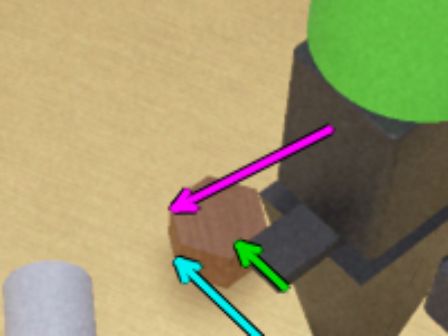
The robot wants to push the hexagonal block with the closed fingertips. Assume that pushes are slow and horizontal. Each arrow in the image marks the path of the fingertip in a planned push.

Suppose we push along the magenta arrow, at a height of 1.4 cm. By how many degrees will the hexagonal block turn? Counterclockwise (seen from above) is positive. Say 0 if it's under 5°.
33
